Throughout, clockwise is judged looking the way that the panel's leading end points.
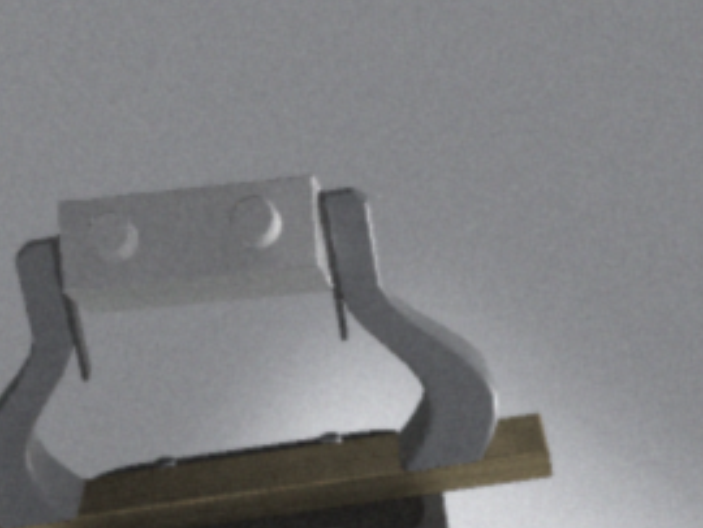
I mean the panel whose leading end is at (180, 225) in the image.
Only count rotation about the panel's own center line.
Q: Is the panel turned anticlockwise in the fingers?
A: Yes
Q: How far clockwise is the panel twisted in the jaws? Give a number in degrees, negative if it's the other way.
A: -4.0
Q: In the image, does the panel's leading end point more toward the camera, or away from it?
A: Toward
